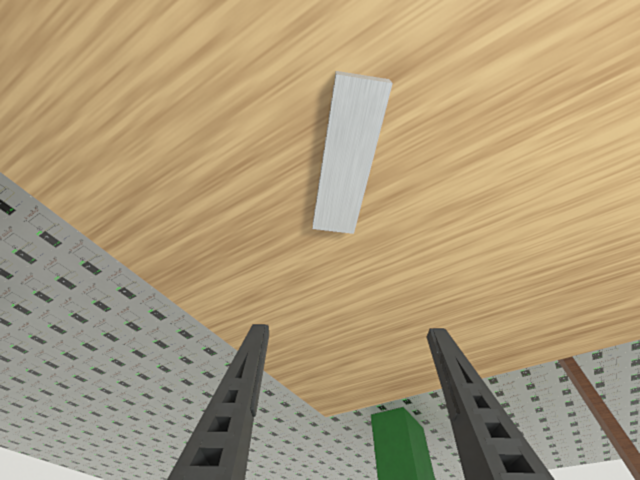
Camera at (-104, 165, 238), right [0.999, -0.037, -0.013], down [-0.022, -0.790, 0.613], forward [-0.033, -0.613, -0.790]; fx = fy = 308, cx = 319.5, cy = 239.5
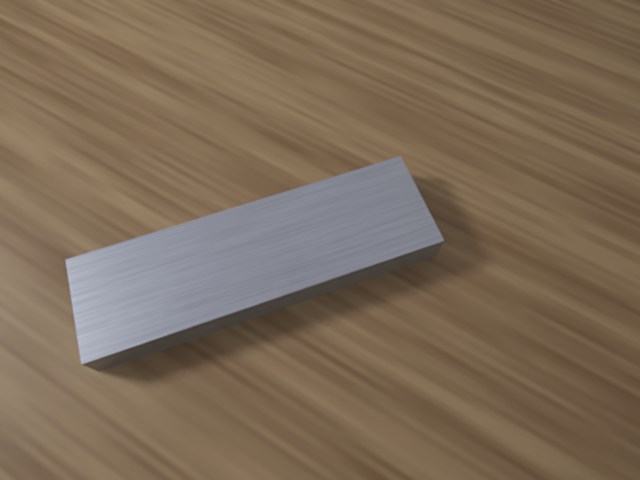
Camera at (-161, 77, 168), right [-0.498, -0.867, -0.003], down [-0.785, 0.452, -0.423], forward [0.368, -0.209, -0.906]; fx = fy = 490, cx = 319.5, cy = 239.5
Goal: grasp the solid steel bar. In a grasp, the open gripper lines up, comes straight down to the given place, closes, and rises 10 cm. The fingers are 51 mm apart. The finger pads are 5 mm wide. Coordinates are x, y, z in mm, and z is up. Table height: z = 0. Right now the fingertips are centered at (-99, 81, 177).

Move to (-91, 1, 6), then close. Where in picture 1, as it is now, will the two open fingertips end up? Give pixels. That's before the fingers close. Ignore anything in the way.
(317, 225) and (372, 226)

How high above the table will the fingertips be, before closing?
6 mm

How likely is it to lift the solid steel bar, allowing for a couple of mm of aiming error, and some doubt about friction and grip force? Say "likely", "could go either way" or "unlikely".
unlikely
